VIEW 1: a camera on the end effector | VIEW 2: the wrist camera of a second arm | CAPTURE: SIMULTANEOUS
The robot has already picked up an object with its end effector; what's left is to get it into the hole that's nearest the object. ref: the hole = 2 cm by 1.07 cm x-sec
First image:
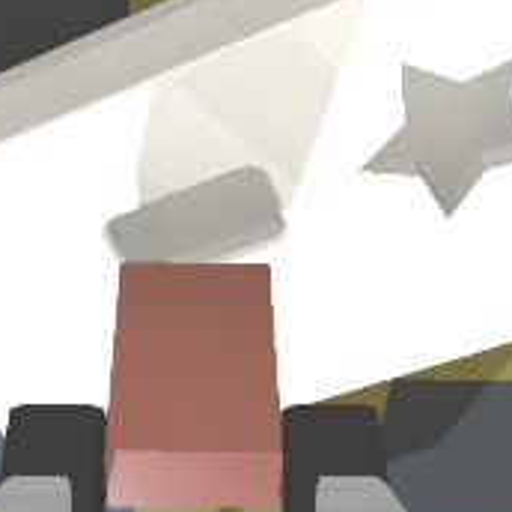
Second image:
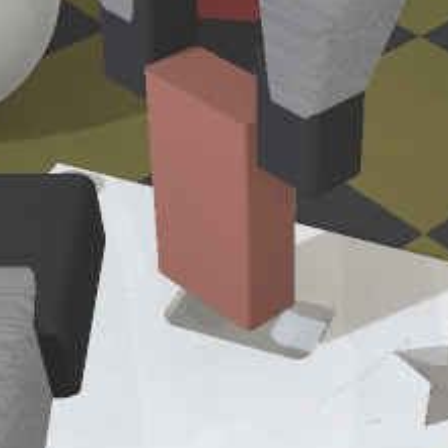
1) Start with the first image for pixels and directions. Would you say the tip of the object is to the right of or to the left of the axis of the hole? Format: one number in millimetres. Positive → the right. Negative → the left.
-0.5
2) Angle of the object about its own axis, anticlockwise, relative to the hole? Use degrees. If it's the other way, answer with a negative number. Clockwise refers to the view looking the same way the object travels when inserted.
-23
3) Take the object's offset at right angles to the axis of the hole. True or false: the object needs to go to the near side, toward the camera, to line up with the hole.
True
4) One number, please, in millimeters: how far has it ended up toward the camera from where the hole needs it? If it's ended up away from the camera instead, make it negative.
-3.6 mm
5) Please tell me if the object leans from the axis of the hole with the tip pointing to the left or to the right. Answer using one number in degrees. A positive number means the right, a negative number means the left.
+2
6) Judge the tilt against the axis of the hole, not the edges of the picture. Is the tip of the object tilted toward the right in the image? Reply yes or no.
yes
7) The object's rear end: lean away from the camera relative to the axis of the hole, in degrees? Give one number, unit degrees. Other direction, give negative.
-3
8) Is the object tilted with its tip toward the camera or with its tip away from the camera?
It's tilted 3° with its tip away from the camera.
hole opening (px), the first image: (196,230)
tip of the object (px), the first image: (194,291)
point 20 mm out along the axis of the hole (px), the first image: (201,349)
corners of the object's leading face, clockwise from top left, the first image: (119,262), (270,263), (267,319), (122,318)
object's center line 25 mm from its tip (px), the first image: (193,445)
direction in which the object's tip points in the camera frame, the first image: [0.01, -0.75, 0.66]
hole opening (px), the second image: (250,312)
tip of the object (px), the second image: (225,286)
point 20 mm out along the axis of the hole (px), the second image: (245,193)
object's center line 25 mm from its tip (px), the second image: (220,119)
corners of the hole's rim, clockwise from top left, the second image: (199,269), (335,305), (305,358), (164,319)
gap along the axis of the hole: 6.7 mm
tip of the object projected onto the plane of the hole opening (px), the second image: (228,324)
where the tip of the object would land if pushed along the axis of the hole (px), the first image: (193,254)
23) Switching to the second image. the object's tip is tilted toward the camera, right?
yes
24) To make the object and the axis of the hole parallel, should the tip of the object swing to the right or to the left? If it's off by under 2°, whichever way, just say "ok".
ok
